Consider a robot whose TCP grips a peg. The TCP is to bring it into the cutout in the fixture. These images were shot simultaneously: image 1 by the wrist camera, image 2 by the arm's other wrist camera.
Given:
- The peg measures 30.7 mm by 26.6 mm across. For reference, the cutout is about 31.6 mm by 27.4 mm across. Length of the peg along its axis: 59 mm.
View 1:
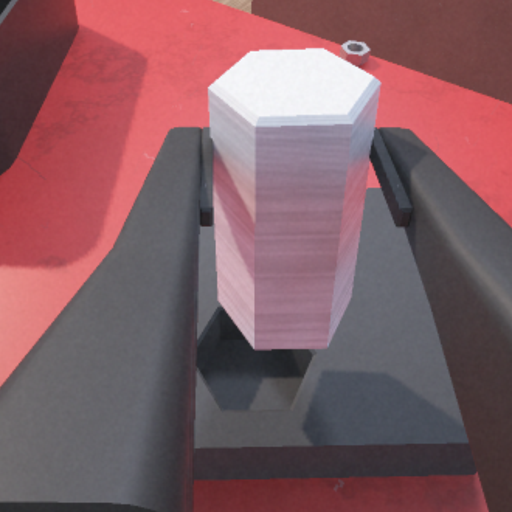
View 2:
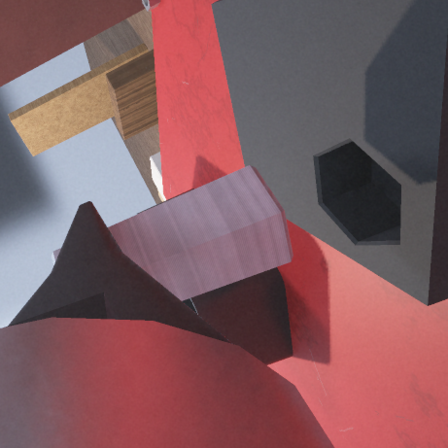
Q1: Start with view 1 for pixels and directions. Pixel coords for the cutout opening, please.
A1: (252, 354)

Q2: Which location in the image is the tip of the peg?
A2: (284, 302)

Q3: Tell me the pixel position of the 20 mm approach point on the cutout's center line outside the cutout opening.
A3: (256, 309)

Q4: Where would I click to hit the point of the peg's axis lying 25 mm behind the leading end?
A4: (287, 222)

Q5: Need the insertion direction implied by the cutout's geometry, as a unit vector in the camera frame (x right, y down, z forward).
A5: [0.00, 0.78, 0.63]

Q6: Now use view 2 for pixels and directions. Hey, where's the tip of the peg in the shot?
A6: (265, 212)

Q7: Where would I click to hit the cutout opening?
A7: (352, 196)

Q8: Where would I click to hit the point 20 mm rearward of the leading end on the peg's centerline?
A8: (193, 241)

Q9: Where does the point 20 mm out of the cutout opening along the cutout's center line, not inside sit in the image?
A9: (279, 226)

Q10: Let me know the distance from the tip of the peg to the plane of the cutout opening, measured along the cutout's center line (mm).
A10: 22.8

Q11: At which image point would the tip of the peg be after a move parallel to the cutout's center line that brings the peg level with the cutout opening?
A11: (351, 175)

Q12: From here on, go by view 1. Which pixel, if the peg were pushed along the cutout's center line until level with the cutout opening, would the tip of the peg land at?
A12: (276, 354)

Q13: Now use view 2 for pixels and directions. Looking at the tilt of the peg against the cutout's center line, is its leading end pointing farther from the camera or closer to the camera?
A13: Closer

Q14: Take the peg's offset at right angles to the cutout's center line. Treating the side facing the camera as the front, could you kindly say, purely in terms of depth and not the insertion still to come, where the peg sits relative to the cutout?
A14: In front of it

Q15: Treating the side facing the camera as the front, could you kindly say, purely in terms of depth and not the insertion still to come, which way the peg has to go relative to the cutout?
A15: Toward the back
